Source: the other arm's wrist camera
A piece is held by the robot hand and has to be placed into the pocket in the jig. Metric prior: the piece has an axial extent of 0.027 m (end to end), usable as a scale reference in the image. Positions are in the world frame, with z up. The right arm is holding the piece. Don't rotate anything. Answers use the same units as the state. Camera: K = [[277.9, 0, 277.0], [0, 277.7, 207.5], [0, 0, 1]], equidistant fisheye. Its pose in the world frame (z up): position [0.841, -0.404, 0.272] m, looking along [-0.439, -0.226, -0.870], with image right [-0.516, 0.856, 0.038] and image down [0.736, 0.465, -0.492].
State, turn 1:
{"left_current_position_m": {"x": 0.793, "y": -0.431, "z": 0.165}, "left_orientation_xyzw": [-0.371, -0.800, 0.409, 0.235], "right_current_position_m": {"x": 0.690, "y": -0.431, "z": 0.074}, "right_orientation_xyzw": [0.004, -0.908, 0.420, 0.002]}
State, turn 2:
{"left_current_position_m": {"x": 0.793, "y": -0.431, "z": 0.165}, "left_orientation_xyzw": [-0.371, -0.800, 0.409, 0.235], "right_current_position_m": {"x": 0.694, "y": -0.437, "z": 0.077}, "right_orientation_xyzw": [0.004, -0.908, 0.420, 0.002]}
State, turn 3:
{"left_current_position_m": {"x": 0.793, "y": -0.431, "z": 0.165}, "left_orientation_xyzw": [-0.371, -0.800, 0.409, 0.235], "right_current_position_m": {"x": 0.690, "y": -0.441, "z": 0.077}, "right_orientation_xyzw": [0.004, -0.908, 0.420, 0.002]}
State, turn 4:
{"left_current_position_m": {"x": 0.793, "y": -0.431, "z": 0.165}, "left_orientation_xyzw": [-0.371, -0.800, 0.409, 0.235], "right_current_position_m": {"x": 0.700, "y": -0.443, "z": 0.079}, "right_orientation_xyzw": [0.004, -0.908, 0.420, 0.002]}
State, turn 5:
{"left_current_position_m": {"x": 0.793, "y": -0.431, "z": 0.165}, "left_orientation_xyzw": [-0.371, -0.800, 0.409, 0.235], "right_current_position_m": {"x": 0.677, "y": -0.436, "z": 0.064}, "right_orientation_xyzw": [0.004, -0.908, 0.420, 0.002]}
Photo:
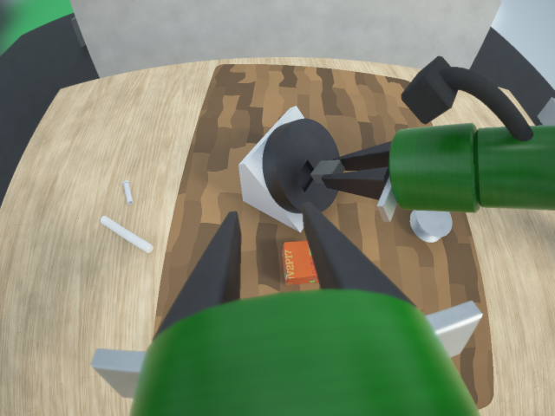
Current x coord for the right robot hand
0.677
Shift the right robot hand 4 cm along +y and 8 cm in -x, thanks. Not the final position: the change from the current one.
{"x": -0.080, "y": 0.040, "z": 0.000}
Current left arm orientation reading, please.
[-0.371, -0.800, 0.409, 0.235]
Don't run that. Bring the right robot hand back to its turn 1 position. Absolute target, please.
{"x": 0.690, "y": -0.431, "z": 0.074}
